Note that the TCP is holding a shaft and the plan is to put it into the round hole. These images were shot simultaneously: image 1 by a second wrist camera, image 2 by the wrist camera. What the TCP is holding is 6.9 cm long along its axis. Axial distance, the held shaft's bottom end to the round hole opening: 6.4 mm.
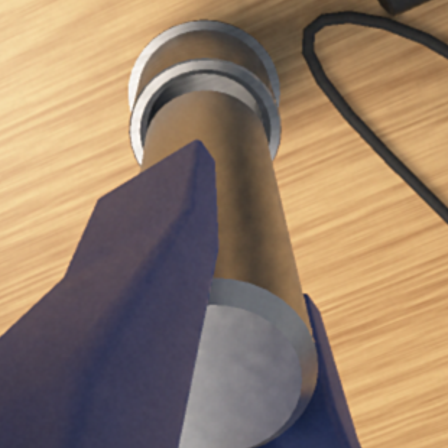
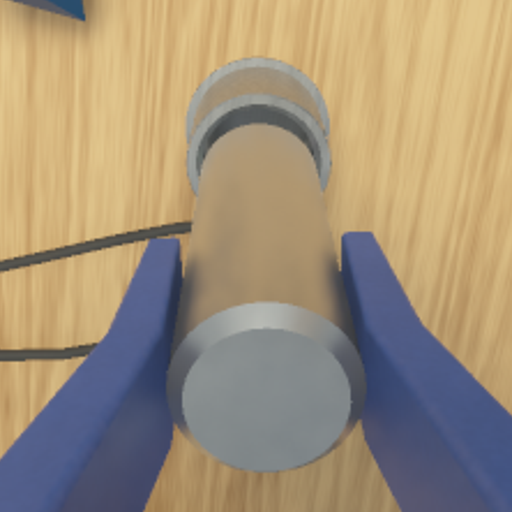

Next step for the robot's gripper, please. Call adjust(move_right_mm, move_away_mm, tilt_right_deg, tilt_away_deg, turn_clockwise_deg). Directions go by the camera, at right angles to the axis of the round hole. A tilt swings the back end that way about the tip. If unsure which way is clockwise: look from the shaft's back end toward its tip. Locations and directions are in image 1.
adjust(-0.1, -0.1, 0, 0, 0)

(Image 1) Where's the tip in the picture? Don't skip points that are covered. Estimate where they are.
[205, 144]

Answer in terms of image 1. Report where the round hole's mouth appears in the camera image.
[205, 132]

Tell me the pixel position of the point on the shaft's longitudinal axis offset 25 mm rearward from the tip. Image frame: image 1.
[207, 202]

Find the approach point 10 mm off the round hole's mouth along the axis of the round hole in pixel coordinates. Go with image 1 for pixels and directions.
[205, 151]

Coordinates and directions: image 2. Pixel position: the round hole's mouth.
[258, 164]

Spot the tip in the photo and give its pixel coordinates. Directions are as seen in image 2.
[258, 176]

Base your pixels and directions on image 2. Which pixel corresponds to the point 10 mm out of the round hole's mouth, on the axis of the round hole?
[259, 182]

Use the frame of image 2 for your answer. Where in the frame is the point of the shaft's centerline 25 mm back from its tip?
[260, 231]

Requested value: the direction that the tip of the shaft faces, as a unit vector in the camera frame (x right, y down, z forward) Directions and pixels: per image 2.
[0.00, -0.30, 0.95]

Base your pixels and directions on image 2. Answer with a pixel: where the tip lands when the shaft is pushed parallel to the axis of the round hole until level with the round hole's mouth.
[258, 164]

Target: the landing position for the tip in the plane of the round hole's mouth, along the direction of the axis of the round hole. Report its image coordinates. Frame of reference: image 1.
[205, 132]

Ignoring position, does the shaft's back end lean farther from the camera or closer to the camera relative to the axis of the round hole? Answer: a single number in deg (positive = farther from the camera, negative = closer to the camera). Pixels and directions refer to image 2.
0
